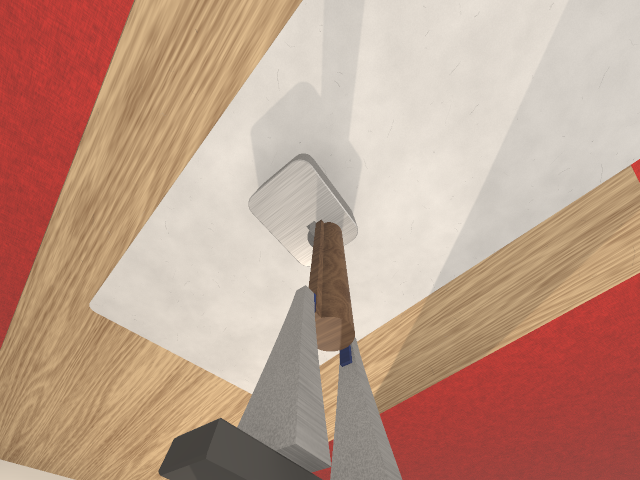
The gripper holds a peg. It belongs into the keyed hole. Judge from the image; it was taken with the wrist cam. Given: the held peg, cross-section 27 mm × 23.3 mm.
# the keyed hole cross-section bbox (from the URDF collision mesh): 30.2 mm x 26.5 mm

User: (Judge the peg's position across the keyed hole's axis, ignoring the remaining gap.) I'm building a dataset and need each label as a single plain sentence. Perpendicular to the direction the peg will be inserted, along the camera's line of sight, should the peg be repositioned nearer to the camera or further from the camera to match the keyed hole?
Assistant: It should be repositioned further from the camera.
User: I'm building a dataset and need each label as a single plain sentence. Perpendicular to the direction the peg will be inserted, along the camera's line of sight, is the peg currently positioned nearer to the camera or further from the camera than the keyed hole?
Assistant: It is positioned nearer to the camera.
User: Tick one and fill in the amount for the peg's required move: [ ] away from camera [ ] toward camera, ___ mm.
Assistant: Away from camera, 4.0 mm
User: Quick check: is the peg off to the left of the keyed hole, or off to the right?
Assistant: It's off to the right.
